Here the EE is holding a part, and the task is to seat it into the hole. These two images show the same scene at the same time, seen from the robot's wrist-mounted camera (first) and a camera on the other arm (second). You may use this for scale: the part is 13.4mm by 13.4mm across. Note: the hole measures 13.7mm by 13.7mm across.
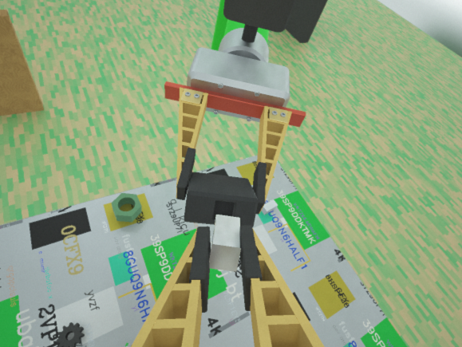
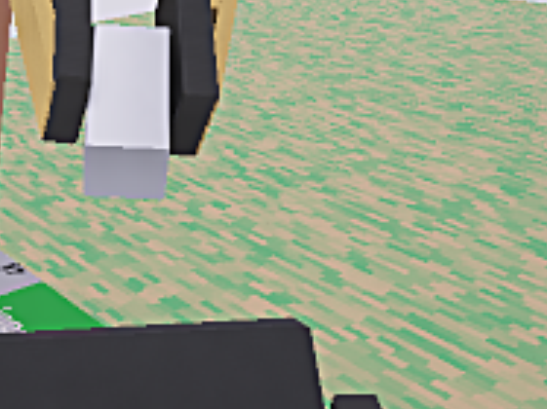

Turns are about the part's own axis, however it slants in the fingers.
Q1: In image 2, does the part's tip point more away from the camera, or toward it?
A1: Toward
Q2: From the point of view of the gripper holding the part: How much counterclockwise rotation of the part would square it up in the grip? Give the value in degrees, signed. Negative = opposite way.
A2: 9
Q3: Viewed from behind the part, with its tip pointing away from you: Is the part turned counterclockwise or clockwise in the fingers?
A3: Clockwise
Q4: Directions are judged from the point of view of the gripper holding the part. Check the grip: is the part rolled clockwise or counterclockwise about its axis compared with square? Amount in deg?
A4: 9 degrees clockwise
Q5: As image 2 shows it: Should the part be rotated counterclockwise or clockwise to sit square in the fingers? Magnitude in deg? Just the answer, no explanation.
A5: 9 degrees clockwise
